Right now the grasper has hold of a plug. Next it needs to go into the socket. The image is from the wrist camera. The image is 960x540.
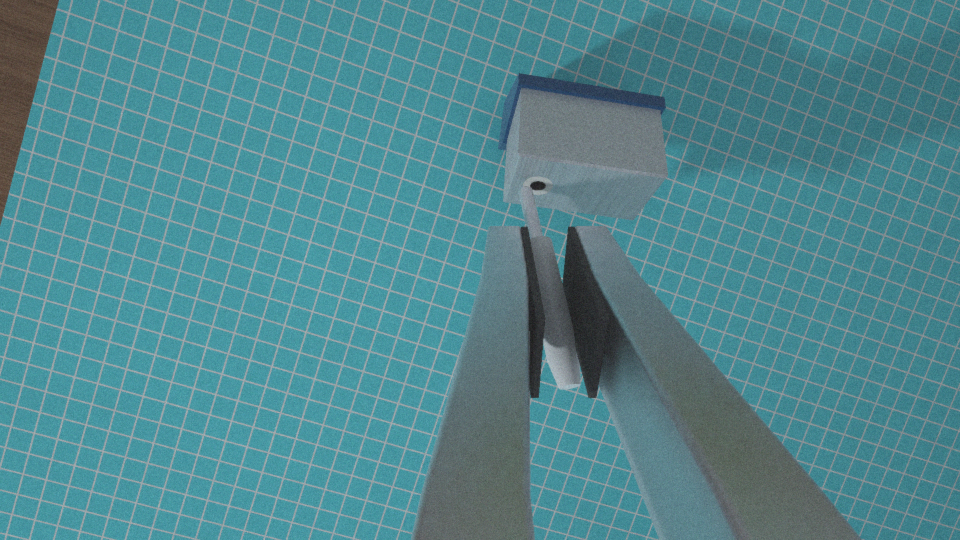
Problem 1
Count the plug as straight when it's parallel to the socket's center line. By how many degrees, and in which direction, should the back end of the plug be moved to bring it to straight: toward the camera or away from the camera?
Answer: 2°, toward the camera

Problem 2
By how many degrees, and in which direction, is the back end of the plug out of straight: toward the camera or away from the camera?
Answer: 2°, away from the camera

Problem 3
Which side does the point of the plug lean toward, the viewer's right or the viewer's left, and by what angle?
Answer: The viewer's left, 13°

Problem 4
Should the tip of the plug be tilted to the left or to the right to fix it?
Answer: The tip should be tilted to the right.

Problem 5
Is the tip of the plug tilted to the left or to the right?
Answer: The tip is tilted to the left.

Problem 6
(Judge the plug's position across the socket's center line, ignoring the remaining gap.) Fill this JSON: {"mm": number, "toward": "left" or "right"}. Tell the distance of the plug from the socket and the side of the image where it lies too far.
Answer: {"mm": 3.7, "toward": "left"}

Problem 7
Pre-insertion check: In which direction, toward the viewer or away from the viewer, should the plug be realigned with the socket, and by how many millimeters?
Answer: Away from the viewer, 1.8 mm

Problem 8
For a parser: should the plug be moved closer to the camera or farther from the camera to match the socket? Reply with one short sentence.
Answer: It should be moved farther from the camera.
